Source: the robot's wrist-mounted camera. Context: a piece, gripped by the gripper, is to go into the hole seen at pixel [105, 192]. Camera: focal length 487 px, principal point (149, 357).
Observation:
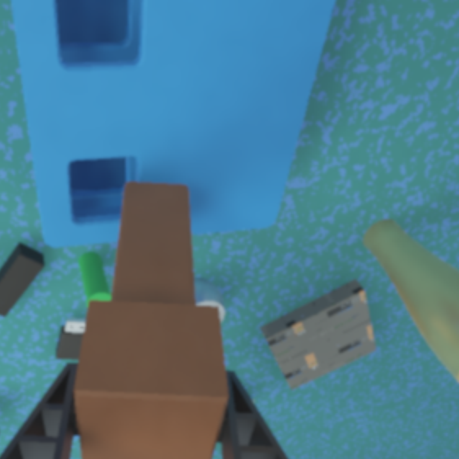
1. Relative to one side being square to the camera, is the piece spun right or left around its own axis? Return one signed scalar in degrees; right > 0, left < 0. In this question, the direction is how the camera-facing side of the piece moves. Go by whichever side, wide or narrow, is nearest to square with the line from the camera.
1
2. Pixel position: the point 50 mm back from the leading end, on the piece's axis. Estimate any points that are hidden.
(153, 283)
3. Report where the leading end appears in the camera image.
(155, 212)
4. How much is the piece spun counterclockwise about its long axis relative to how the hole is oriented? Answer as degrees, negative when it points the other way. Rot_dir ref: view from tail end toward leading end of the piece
0
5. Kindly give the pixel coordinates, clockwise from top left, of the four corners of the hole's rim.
(68, 161), (139, 157), (137, 219), (73, 224)
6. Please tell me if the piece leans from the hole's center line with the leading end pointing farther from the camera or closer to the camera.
farther
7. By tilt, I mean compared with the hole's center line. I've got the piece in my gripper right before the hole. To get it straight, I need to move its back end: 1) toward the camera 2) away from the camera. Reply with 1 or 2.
2
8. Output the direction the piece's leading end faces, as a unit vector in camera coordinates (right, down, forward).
[0.03, -0.73, 0.68]
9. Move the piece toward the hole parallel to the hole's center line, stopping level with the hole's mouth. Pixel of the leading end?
(152, 204)
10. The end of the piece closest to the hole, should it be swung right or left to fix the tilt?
It should be swung left.
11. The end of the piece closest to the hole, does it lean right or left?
It leans right.
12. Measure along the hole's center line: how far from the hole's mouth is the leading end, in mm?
6 mm
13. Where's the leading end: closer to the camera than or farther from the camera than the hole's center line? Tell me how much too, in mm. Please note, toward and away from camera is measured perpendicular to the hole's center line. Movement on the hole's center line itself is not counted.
farther, 14 mm
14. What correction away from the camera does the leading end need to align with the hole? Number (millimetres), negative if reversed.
-14
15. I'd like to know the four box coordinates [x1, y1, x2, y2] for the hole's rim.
[68, 157, 139, 224]
